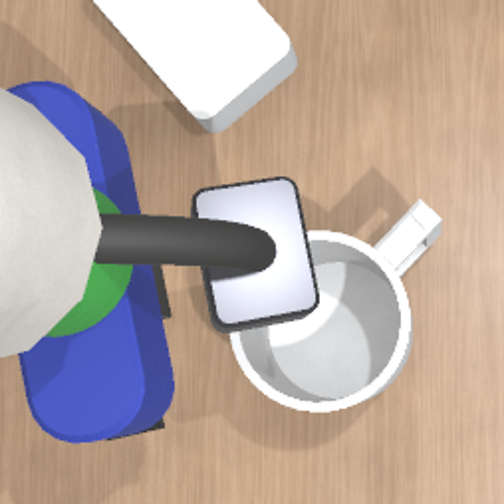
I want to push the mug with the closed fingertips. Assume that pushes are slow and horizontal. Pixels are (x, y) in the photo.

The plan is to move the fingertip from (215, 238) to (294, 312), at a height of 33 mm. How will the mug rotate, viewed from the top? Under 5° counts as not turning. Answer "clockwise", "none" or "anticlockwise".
anticlockwise
